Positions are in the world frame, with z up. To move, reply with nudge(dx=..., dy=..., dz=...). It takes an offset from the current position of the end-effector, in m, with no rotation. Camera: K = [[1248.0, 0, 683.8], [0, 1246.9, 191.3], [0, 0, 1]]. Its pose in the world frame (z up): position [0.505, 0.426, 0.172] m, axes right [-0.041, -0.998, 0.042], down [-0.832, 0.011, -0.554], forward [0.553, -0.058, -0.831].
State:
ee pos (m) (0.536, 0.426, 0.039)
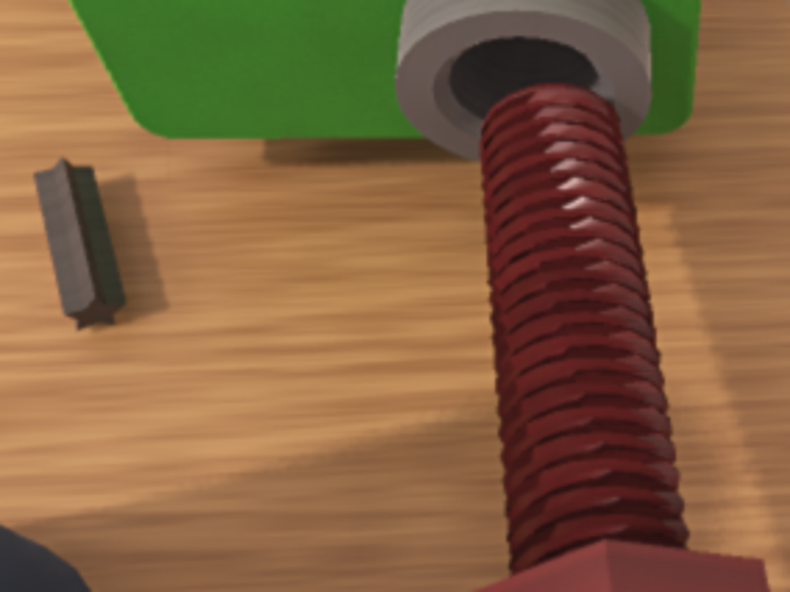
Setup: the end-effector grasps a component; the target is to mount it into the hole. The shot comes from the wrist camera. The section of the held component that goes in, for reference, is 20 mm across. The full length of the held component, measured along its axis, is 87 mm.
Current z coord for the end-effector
0.039 m
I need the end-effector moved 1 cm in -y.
nudge(dx=0.000, dy=-0.010, dz=0.000)
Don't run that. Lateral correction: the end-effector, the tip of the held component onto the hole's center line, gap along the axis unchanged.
nudge(dx=0.000, dy=0.003, dz=0.006)
